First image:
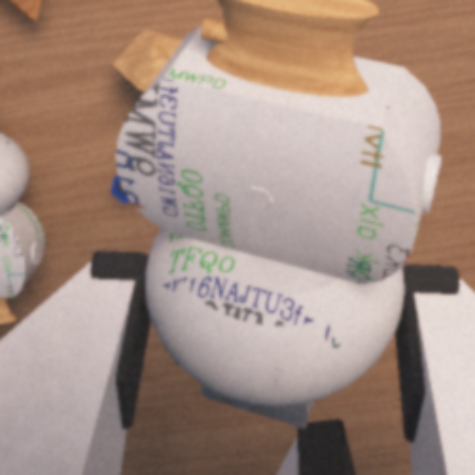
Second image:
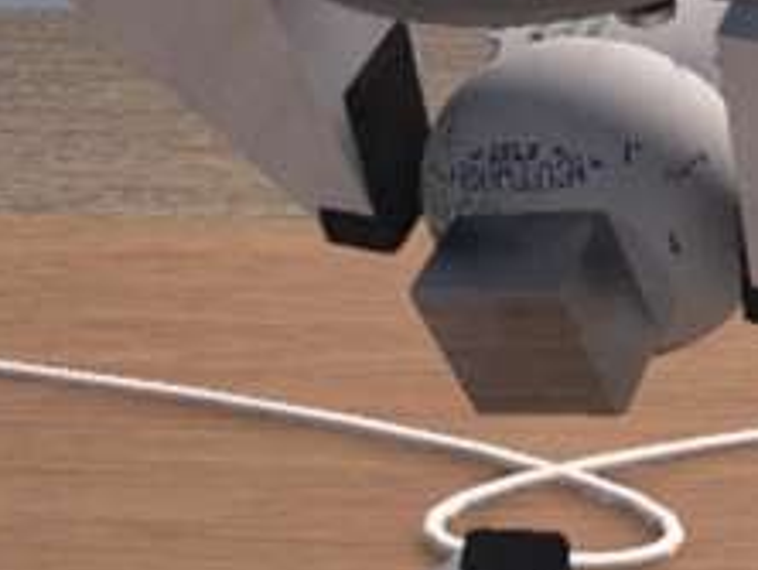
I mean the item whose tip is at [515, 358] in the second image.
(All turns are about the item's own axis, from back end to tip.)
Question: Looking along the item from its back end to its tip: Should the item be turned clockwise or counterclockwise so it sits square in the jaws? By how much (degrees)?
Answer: 16 deg counterclockwise
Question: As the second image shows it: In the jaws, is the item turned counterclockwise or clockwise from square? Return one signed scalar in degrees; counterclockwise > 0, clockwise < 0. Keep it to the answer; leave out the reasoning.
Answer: +16
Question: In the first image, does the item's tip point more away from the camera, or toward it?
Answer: Away
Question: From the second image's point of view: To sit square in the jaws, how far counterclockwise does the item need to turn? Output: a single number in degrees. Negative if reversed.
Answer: -16
